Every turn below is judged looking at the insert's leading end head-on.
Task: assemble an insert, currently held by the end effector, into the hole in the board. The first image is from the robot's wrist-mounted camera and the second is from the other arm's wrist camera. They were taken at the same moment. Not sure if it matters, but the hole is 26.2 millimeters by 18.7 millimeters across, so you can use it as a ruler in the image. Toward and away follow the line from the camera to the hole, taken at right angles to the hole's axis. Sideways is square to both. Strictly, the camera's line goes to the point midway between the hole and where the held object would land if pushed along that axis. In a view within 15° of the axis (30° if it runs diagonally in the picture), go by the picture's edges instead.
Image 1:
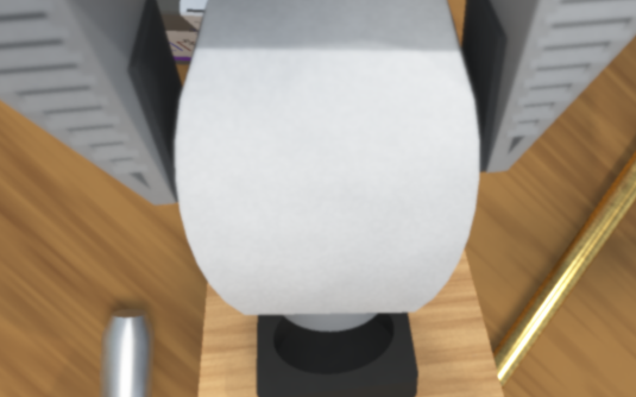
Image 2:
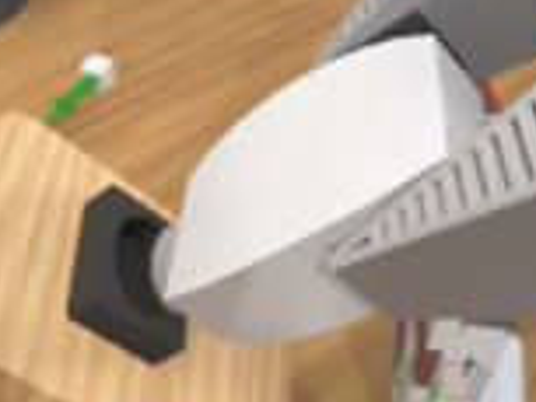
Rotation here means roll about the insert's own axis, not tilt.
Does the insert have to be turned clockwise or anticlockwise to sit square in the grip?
clockwise
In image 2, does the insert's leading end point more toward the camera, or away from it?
away
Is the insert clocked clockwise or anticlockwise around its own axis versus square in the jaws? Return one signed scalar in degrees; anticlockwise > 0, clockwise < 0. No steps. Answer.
4
